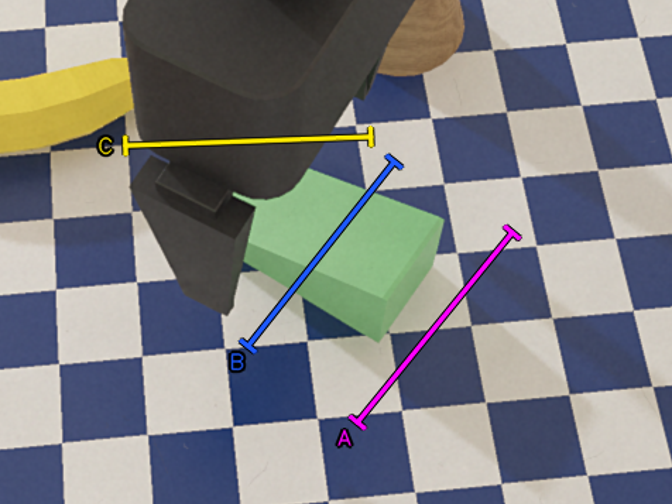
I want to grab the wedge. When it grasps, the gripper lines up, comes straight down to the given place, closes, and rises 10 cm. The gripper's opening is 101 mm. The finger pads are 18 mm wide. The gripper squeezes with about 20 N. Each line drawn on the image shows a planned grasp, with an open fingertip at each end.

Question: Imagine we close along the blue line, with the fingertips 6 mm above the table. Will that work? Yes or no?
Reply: Yes
